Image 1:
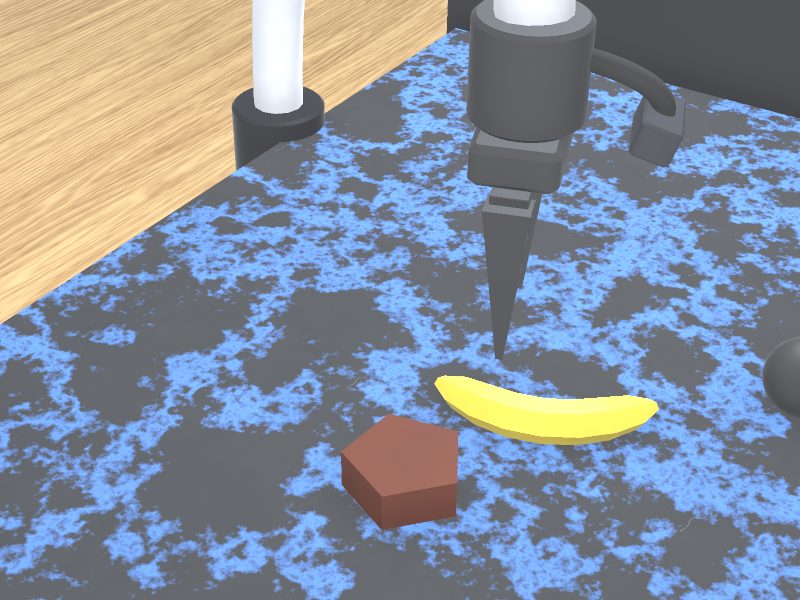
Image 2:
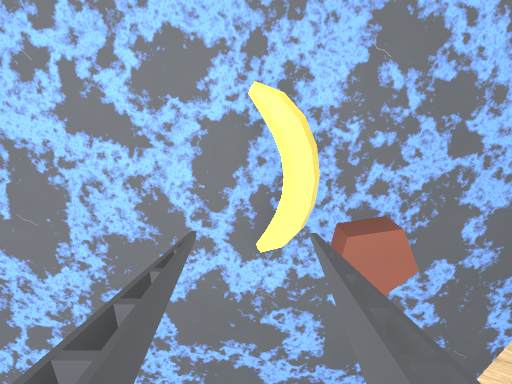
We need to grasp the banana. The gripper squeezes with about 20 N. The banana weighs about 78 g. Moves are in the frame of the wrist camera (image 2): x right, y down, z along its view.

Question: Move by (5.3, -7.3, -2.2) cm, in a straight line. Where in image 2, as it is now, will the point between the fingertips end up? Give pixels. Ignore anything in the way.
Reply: (340, 121)

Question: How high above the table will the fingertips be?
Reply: 6.2 cm

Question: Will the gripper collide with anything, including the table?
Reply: No
